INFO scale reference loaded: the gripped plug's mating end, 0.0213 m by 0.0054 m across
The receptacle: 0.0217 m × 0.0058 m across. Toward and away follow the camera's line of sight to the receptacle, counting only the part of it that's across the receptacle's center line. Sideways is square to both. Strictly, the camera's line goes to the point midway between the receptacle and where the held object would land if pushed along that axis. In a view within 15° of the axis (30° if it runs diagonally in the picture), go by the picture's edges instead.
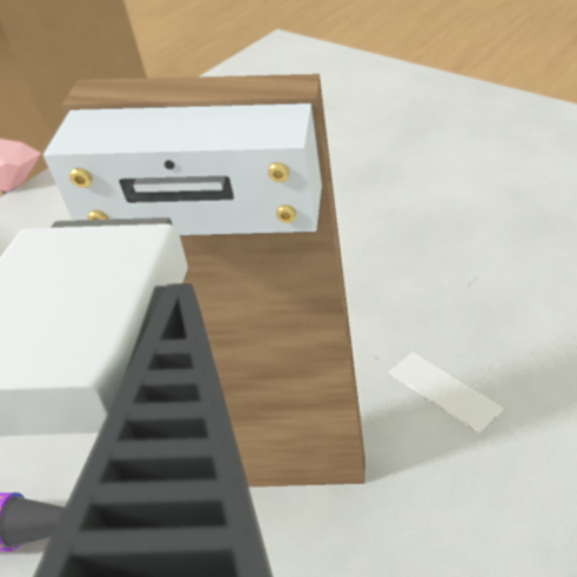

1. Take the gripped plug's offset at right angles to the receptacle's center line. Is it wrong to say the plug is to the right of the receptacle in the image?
Yes

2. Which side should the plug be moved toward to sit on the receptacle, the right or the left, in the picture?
right

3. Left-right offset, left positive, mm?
7 mm

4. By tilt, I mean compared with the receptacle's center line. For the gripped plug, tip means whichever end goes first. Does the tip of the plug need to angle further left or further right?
Further left

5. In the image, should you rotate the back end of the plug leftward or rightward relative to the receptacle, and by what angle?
Rightward, 3.0°

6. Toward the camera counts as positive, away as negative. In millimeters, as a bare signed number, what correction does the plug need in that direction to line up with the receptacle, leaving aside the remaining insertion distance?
5

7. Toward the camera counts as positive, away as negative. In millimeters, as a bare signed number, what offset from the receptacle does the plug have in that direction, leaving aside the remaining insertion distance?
-5

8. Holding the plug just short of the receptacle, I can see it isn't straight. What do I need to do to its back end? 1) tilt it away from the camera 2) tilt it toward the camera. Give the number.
1

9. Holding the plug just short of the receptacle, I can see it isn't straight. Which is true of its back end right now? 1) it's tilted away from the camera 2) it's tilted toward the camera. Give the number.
2
